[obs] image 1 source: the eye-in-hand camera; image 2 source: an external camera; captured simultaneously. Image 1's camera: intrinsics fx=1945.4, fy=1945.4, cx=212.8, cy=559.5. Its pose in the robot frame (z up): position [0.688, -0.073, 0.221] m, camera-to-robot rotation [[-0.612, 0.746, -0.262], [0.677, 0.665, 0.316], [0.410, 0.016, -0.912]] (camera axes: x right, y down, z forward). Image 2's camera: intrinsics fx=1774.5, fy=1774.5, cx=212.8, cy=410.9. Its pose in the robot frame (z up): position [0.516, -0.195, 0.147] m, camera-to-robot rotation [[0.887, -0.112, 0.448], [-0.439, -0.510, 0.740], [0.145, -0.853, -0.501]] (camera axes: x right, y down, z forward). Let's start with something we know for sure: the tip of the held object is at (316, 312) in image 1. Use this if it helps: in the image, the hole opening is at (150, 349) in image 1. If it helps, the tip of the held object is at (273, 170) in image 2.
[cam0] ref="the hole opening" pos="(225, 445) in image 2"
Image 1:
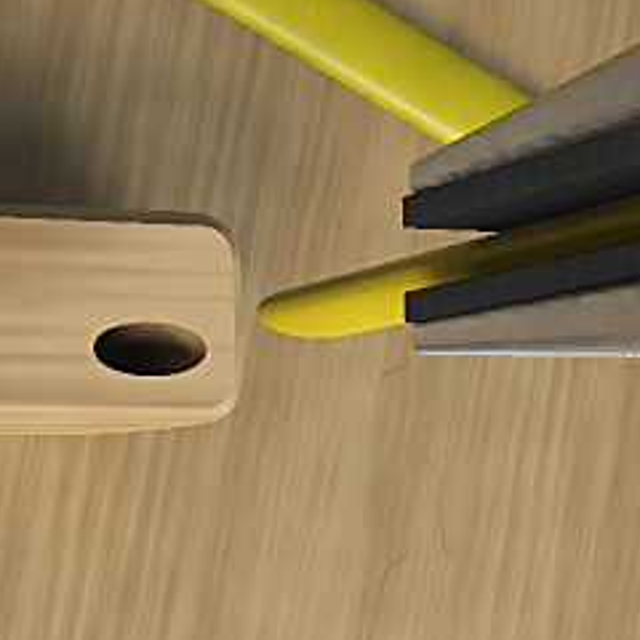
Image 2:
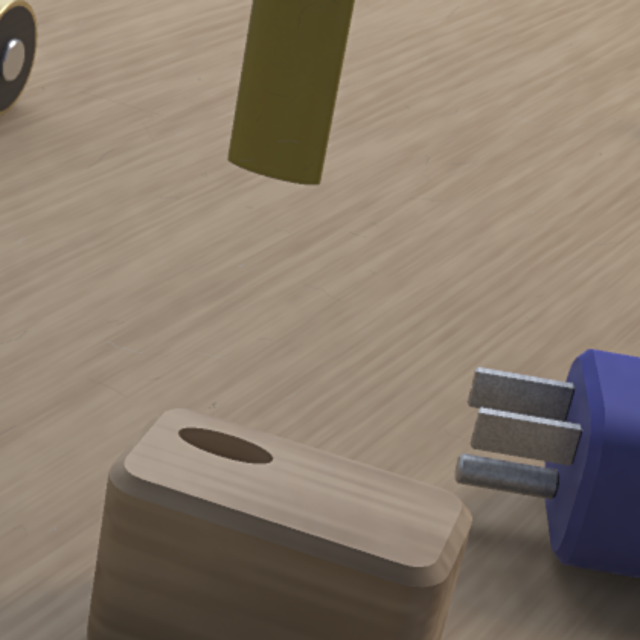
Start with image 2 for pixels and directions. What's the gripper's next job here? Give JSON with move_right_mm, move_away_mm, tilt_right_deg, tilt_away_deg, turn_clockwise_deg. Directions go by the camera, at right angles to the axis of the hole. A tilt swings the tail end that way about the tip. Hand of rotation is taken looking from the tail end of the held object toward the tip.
{"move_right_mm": 0.0, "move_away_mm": 0.0, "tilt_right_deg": 0, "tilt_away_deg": 1, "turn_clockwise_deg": 0}
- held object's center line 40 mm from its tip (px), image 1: (576, 250)
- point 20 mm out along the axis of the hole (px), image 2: (249, 310)
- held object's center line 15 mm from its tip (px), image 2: (294, 51)
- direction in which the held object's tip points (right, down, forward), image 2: [-0.14, 0.85, 0.51]
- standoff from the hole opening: 38.9 mm
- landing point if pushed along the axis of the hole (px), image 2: (225, 445)
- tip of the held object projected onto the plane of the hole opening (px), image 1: (150, 348)
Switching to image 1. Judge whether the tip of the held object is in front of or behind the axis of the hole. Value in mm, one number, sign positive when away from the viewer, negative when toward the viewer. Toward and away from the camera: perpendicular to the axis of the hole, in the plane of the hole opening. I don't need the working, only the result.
0.0
